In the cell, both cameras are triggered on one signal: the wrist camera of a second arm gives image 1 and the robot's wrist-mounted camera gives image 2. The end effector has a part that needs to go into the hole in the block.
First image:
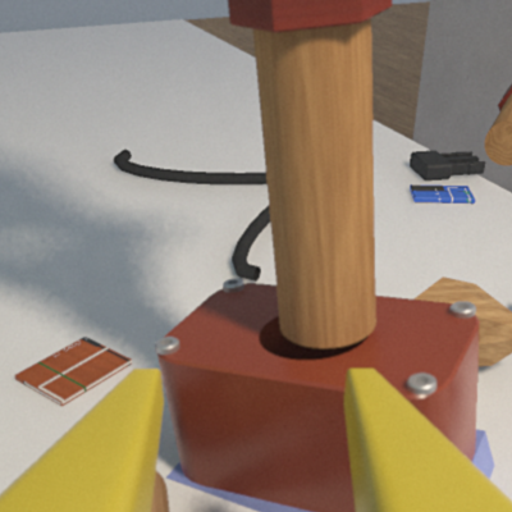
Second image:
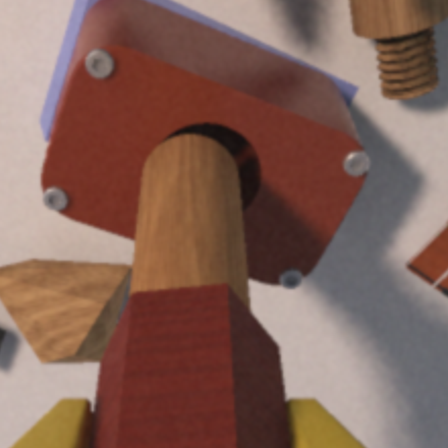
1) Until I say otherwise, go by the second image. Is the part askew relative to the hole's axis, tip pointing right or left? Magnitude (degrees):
right, 1 degree
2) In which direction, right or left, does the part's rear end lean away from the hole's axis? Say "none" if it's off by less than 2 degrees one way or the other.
none
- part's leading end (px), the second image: [190, 181]
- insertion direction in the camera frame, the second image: [-0.02, -0.66, 0.75]
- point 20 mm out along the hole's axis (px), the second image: [207, 215]
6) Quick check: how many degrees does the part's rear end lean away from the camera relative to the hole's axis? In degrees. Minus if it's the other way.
-2
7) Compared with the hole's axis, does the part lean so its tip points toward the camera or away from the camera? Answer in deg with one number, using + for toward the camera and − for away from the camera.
-2
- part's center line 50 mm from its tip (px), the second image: [189, 285]
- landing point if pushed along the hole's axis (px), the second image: [190, 177]
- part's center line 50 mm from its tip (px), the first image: [317, 130]
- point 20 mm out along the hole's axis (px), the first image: [307, 261]
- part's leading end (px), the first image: [327, 322]
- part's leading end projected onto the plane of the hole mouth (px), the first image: [328, 330]
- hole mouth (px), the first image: [313, 331]
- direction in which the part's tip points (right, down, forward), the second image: [0.00, -0.64, 0.77]
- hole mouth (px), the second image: [204, 177]
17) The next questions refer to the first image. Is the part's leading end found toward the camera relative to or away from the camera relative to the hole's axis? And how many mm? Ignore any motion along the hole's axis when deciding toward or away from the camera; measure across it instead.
toward, 0.2 mm
